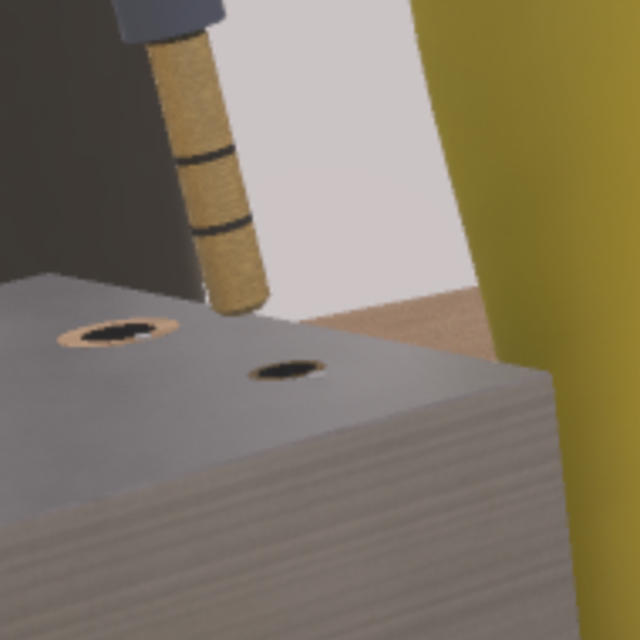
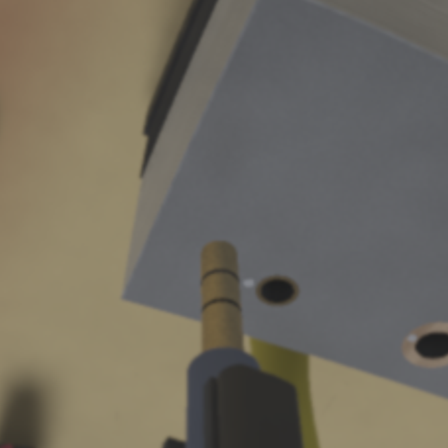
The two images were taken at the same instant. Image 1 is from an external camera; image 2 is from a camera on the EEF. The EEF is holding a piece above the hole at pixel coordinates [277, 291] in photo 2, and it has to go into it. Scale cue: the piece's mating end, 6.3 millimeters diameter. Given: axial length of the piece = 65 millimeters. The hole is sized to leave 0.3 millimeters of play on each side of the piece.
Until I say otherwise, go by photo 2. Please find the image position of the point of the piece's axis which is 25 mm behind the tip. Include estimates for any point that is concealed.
(222, 350)
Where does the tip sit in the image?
(218, 251)
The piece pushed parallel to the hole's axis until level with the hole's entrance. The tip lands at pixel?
(221, 208)
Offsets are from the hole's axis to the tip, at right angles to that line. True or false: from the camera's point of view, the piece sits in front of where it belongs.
True
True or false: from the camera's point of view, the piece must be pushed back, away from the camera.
True
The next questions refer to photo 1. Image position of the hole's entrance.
(286, 370)
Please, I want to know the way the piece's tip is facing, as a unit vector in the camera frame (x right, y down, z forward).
[0.22, 0.94, 0.25]
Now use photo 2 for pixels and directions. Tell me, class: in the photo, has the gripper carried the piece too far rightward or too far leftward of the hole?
It has carried it too far leftward.
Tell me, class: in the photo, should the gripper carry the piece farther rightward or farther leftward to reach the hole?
It should carry it farther rightward.
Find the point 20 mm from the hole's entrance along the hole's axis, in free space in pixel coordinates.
(278, 366)
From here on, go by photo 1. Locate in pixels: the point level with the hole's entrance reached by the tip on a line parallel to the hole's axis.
(257, 423)
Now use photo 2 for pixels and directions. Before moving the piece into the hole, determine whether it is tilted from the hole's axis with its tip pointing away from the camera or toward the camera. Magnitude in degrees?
Away, 5 deg
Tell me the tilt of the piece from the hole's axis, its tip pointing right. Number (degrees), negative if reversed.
-4
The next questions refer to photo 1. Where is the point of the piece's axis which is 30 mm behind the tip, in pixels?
(174, 28)
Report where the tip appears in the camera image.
(242, 310)
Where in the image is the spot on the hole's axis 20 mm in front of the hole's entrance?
(264, 195)
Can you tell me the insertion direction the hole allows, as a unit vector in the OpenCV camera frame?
[0.12, 0.97, 0.21]
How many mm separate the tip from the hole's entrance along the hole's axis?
12.2 mm
